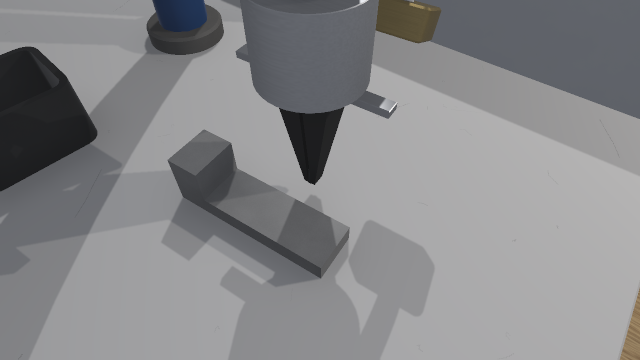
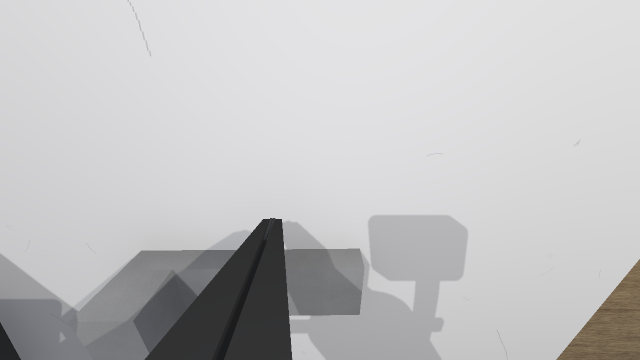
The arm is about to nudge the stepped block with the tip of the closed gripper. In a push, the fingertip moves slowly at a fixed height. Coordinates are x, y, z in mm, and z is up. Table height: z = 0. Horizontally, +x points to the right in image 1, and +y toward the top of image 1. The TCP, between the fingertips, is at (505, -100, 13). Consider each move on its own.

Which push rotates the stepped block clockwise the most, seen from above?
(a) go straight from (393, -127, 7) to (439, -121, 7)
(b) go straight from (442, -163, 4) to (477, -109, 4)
(a)

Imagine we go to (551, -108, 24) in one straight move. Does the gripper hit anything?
No.

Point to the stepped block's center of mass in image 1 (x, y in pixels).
(245, 198)
